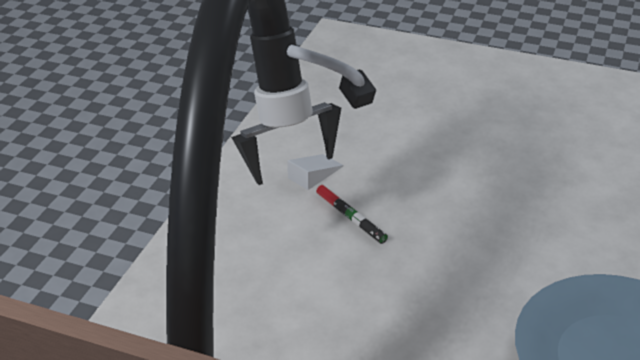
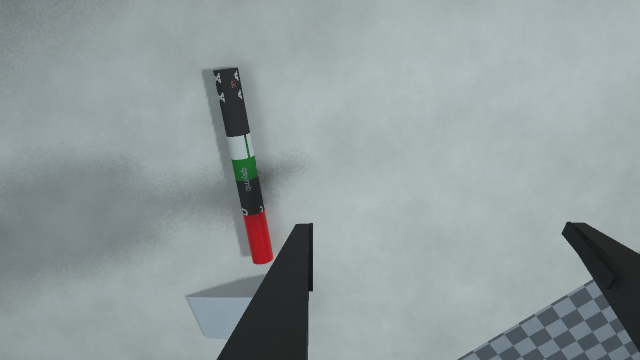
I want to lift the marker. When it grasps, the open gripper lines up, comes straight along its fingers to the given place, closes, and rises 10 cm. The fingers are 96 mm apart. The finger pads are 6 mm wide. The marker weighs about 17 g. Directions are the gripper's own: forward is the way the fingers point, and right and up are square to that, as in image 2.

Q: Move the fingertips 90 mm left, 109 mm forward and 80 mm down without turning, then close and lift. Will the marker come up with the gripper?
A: Yes.

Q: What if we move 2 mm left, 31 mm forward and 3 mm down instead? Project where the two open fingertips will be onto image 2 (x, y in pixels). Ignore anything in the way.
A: (309, 187) and (520, 187)
